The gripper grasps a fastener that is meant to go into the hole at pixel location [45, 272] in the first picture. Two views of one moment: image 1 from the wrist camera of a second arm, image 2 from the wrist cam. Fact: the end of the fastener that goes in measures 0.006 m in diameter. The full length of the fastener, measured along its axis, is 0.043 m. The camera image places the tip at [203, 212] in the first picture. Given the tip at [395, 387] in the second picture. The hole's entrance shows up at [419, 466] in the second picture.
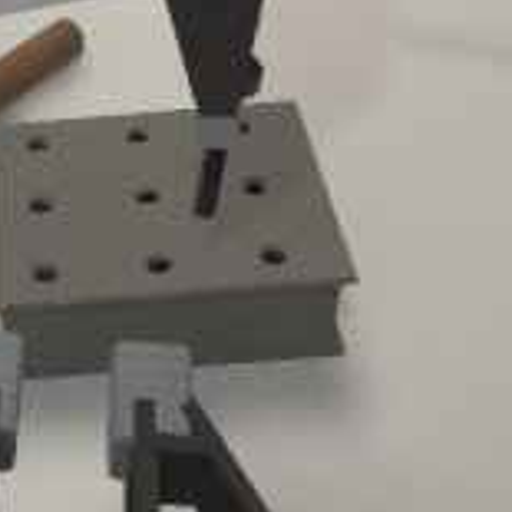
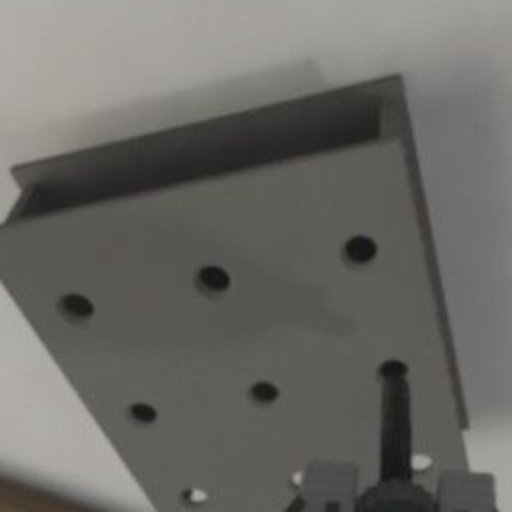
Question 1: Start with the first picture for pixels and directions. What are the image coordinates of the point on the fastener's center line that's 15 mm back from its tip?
[213, 164]
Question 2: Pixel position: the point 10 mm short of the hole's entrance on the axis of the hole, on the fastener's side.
[42, 243]
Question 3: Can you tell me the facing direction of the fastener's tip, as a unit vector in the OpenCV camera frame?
[-0.05, 0.65, 0.76]
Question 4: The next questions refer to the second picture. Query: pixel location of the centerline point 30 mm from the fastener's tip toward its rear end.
[395, 482]
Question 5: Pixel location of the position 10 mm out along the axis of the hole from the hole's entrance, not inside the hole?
[419, 495]
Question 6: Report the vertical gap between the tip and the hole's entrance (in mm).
18.1 mm
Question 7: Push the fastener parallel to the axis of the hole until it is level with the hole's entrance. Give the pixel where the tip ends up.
[396, 332]
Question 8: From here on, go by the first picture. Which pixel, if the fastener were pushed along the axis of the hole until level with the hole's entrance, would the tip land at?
[201, 266]
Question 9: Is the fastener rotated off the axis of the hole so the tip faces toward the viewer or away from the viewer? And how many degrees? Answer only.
Away, 1 degree
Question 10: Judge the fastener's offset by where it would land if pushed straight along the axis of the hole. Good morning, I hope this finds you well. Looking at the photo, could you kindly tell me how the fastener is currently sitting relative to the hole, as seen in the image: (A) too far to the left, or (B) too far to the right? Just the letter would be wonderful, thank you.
B
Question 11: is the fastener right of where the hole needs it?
yes
